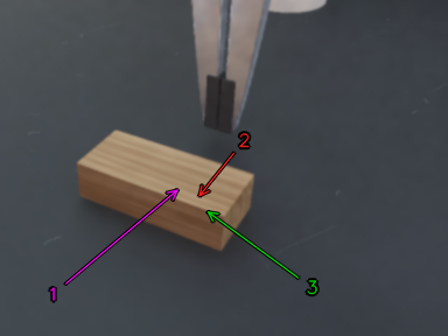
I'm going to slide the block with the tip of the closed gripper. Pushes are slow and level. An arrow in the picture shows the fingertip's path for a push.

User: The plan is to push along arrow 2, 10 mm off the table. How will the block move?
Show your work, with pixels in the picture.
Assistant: The push goes from (233, 153) to (199, 195).
In the picture, it goes mostly down.
The center of mass is at (164, 185).
The push's line passes right of the center of mass.
Pushing down, right of the center of mass, turns it clockwise.
Answer: It slides, and turns clockwise by about 25° (seen from above).
